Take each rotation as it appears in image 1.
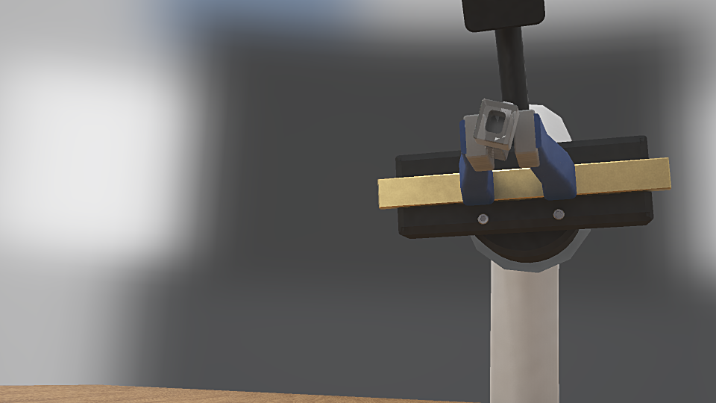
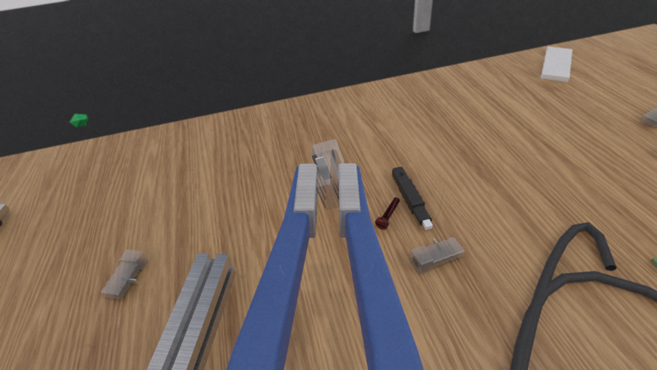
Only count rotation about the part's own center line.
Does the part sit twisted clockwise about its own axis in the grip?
yes
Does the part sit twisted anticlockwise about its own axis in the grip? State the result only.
no
